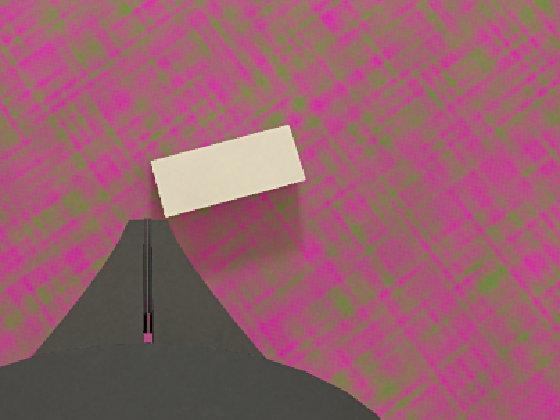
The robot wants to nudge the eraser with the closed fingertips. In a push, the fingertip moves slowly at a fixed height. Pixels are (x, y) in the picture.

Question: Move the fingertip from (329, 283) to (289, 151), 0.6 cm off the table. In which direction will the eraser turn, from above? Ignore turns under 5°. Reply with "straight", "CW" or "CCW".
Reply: CCW
